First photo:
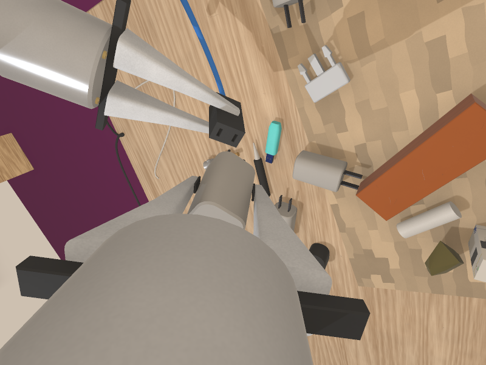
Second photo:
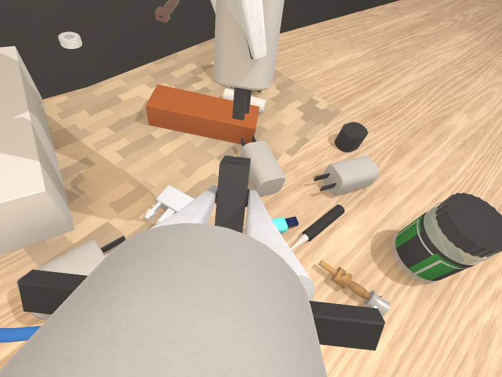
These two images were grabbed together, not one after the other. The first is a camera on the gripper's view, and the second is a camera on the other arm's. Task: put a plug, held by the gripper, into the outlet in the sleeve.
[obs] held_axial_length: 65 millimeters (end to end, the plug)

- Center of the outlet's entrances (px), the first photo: (227, 135)
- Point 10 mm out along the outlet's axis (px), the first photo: (227, 143)
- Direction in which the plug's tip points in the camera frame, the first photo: [0.14, -0.62, 0.77]
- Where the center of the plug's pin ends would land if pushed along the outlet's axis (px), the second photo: (236, 159)
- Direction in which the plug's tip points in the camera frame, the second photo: [-0.11, 0.84, 0.53]
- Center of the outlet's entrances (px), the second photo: (236, 160)
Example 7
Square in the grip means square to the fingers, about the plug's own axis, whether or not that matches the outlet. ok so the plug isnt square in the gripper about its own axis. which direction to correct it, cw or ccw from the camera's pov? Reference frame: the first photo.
ccw
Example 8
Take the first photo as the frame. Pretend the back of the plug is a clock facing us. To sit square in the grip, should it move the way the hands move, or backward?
It should move backward, 29°.
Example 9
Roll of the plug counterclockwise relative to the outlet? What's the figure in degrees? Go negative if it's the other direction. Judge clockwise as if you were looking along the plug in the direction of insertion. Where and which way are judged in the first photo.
-8
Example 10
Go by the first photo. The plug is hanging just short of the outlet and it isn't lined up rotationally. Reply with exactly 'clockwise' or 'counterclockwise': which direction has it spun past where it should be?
clockwise
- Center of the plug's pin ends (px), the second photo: (240, 115)
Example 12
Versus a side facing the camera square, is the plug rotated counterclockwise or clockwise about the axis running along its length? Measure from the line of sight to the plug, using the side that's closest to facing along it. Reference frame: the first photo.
Clockwise
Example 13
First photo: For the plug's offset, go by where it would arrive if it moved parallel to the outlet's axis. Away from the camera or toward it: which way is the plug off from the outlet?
away
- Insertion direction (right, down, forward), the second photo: [-0.11, 0.95, 0.29]
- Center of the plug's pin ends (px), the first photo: (234, 157)
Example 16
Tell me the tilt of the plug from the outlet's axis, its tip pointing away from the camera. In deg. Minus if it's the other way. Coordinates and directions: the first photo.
7
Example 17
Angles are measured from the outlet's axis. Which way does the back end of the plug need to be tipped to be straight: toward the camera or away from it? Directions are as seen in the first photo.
The back end needs to be tipped away from the camera.
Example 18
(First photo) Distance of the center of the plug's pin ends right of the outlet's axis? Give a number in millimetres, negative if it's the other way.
4.2
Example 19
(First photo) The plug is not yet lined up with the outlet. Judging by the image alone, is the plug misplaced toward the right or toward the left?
Toward the right
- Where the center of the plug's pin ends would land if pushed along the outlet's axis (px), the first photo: (232, 137)
